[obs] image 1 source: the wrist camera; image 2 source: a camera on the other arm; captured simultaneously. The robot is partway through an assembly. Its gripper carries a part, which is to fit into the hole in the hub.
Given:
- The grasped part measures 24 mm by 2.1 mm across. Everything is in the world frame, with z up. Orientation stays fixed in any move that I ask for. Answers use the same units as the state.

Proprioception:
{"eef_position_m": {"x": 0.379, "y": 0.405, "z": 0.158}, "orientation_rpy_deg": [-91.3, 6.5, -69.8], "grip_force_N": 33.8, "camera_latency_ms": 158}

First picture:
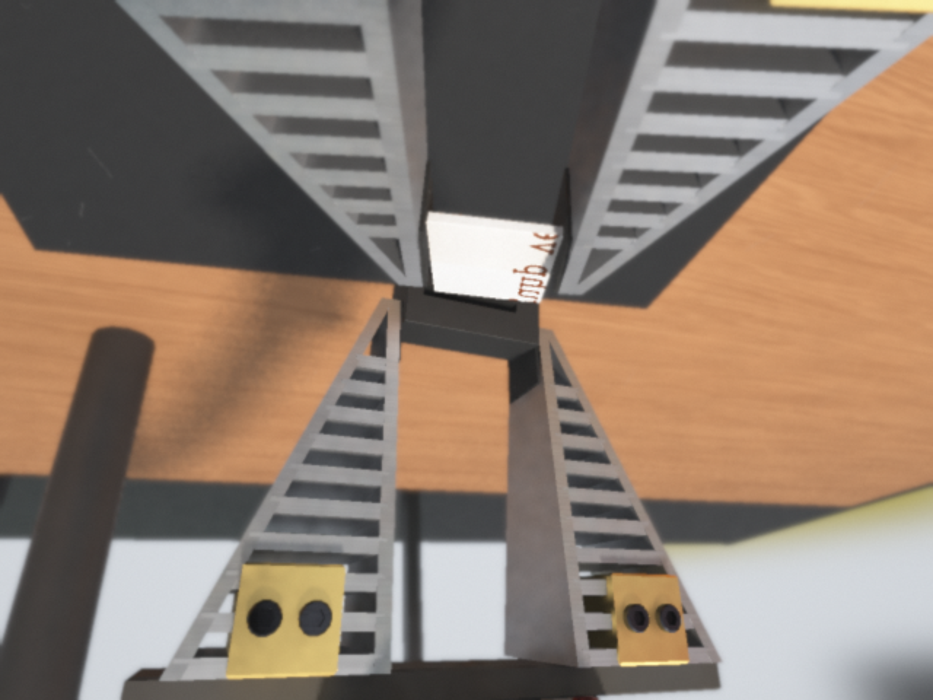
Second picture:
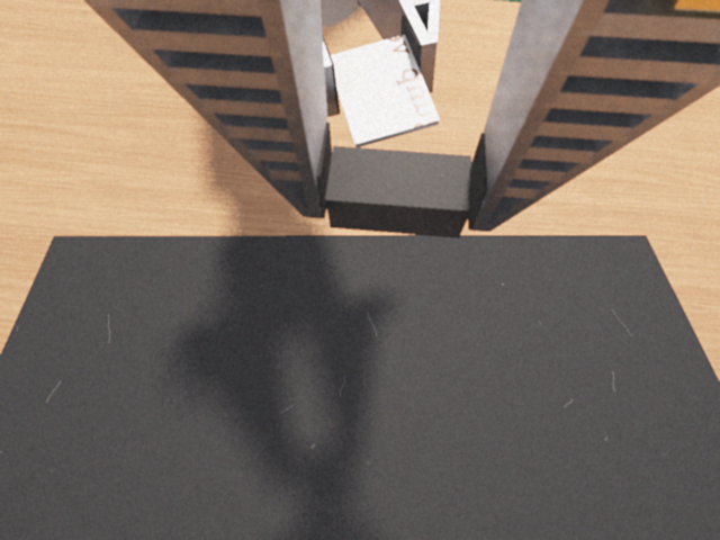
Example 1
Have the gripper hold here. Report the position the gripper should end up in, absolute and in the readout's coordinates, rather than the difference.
{"x": 0.379, "y": 0.405, "z": 0.158}
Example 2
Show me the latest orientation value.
[-91.3, 6.5, -69.8]
